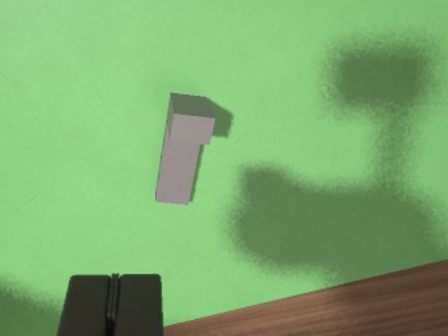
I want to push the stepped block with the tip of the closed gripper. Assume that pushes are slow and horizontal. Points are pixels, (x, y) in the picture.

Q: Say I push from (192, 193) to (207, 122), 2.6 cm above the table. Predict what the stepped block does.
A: It slides, and turns counterclockwise by about 10° (seen from above).
